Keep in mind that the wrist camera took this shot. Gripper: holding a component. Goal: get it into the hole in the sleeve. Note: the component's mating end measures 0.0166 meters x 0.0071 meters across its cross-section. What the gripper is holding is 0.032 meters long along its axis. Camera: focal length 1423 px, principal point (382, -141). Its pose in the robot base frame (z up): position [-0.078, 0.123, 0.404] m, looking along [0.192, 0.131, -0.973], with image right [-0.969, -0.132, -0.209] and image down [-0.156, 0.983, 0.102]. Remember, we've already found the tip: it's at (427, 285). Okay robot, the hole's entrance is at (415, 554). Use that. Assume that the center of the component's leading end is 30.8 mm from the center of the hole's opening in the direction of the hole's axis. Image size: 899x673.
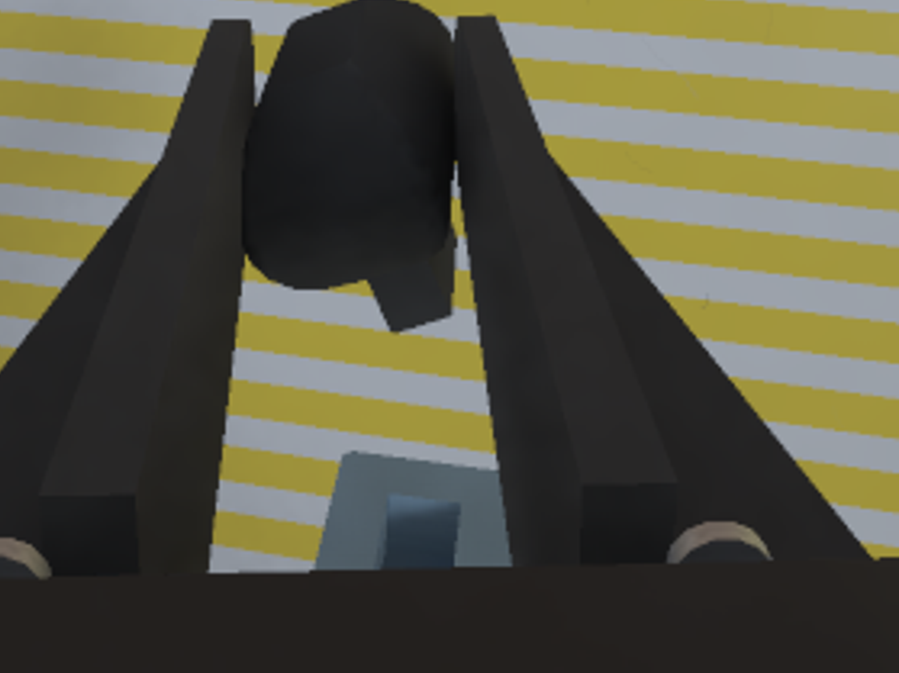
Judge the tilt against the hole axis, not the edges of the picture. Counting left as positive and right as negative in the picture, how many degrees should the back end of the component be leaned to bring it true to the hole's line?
-25°
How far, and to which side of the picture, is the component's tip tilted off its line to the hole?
25° to the right
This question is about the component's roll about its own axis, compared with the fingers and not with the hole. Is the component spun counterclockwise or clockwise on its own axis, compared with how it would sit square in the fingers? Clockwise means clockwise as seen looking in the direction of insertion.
clockwise
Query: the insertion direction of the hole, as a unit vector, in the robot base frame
[-0.05, 0.99, -0.16]
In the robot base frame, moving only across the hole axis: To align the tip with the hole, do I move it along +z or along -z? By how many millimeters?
+z, 6.6 mm
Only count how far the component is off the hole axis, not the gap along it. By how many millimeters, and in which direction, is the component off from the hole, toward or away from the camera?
6.9 mm away from the camera
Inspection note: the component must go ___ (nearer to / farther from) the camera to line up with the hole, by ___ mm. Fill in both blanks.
Nearer to, 6.9 mm
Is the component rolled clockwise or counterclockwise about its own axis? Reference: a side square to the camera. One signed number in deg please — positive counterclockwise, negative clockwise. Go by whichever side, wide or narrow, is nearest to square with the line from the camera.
-16
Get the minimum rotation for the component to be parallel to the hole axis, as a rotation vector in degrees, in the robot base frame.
[3, -4, -25]
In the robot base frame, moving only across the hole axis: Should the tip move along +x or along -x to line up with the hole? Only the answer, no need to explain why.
-x
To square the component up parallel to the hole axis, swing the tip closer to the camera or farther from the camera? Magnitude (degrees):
farther, 1°
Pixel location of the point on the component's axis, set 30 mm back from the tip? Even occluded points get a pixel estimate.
(324, 55)
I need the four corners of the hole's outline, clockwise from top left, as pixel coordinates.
(388, 493), (461, 503), (446, 622), (365, 610)
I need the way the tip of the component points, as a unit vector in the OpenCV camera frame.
[0.38, 0.90, 0.21]
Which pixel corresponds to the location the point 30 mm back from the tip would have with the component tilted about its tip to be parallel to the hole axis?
(441, 42)
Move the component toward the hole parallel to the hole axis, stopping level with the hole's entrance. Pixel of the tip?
(413, 511)
